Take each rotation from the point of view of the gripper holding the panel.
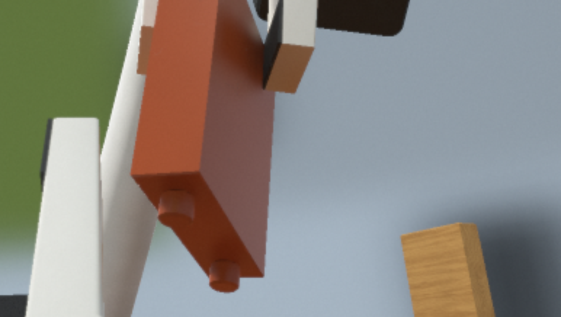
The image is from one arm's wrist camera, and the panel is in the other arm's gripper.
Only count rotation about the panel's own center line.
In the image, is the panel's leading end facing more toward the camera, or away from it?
Toward
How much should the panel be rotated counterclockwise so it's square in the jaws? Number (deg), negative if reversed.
24
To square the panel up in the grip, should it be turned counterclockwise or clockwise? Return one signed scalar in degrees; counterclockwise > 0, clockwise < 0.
24
